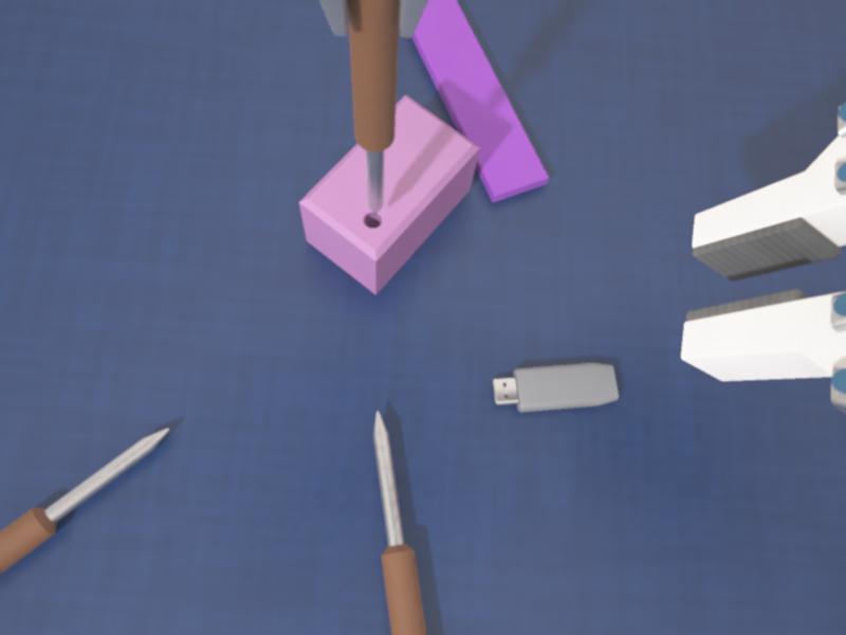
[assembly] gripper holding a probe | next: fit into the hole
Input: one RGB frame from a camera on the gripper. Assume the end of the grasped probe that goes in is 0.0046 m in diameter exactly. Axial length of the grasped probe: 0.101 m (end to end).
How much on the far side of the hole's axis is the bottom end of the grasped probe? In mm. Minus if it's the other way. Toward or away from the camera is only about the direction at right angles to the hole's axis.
-0.9
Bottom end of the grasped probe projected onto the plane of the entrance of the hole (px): (375,222)
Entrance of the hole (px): (372,219)
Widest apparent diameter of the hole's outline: 18 px
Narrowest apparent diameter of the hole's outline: 16 px
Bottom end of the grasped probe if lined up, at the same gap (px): (372,211)
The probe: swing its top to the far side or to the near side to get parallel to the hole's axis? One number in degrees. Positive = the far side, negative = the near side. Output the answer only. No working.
1
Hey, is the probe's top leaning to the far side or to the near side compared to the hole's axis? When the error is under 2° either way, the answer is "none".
none
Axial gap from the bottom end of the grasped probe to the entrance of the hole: 5.2 mm
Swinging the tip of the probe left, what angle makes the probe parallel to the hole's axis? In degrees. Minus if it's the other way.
0
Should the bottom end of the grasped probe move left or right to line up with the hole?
Left
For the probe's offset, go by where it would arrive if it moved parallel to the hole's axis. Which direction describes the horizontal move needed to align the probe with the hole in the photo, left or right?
Left
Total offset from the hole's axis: 1.2 mm
